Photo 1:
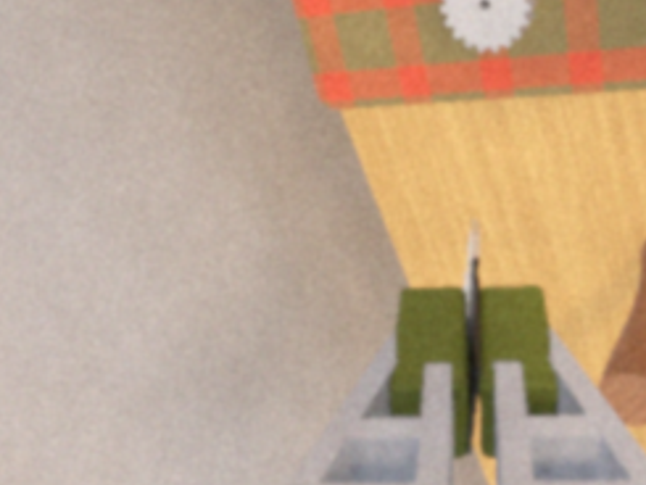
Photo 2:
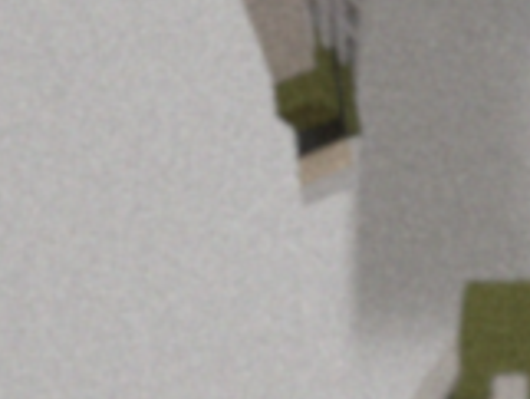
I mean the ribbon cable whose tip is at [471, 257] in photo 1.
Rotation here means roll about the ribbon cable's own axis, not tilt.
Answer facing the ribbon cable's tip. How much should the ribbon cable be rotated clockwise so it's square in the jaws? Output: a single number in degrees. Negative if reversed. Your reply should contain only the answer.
6
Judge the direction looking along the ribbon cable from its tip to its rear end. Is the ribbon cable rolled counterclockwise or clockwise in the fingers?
counterclockwise
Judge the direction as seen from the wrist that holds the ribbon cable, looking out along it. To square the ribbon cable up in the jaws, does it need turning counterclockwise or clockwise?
counterclockwise
